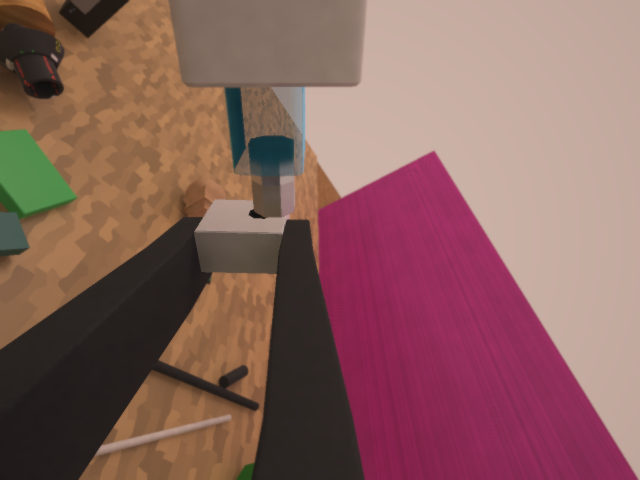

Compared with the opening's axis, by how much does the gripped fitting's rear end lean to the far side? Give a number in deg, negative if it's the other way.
0
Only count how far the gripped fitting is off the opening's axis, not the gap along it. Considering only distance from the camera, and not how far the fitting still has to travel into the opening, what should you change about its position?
Move it farther from the camera
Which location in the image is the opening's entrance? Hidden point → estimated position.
x=261, y=212
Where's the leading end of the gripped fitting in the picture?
x=274, y=208
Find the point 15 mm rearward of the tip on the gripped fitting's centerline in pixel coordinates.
x=270, y=126
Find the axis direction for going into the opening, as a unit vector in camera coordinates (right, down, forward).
[-0.02, 0.85, 0.52]
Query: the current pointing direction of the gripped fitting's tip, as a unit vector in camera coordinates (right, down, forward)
[-0.02, 0.85, 0.53]
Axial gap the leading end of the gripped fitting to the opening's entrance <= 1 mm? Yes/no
No
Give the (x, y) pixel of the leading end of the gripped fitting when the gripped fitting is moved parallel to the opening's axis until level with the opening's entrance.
x=280, y=314
